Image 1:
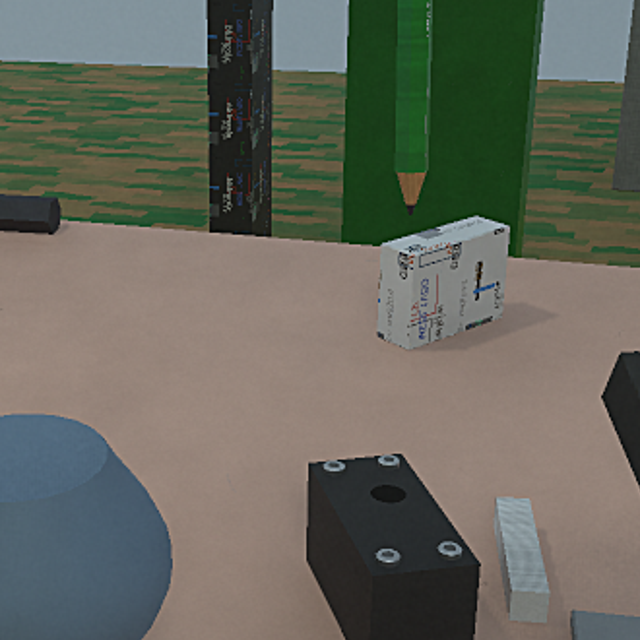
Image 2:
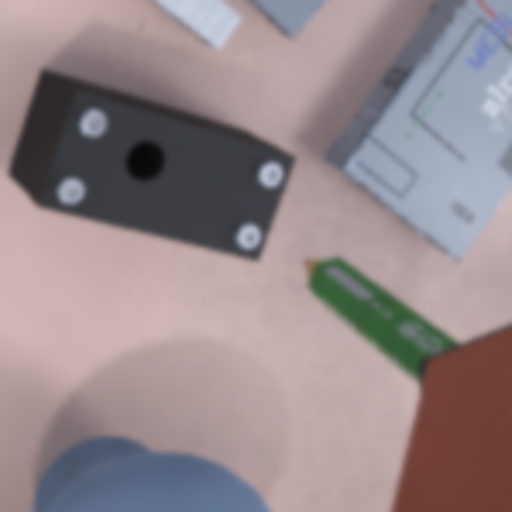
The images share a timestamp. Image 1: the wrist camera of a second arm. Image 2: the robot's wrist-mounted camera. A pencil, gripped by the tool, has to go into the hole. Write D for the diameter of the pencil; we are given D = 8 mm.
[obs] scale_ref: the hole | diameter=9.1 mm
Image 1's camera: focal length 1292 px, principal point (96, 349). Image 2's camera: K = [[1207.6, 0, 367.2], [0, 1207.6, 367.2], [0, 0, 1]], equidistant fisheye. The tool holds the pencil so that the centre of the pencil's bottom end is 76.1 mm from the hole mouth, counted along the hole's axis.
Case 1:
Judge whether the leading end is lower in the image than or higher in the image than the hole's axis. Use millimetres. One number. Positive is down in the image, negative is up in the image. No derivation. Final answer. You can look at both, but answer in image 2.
-0.9

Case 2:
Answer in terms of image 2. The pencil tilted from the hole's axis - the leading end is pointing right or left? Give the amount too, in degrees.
5° right

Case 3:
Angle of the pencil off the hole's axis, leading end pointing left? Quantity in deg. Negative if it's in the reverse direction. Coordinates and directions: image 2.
-5

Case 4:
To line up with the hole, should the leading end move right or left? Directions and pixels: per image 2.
Left

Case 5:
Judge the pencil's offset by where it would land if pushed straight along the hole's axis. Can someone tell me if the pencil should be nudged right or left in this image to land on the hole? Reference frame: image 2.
It should be nudged left.

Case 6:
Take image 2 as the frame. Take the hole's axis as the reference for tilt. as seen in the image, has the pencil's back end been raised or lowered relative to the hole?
it's been raised.

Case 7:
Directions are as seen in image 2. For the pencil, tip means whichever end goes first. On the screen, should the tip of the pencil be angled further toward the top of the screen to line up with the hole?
Yes

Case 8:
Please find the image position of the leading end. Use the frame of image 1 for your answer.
(410, 214)

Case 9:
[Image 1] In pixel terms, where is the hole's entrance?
(388, 493)

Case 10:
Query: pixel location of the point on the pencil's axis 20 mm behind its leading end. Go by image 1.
(412, 129)

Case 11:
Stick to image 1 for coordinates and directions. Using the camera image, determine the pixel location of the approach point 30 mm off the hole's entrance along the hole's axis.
(393, 389)

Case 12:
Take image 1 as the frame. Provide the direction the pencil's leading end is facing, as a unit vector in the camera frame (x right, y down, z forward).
[0.05, 0.95, 0.30]

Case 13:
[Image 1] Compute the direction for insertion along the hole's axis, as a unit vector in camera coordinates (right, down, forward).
[0.05, 0.91, 0.40]

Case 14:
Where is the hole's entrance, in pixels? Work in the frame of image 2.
(145, 161)

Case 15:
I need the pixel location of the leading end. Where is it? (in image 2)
(306, 262)

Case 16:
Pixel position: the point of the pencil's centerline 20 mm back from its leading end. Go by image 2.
(354, 298)

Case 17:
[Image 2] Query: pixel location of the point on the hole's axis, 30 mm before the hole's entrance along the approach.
(195, 196)

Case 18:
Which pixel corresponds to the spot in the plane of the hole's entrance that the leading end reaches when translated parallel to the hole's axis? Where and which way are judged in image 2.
(152, 156)

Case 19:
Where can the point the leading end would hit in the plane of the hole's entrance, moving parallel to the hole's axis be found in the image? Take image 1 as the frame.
(395, 495)

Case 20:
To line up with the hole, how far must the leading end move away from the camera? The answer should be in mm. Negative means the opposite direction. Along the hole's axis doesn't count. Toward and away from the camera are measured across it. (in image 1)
+0.6
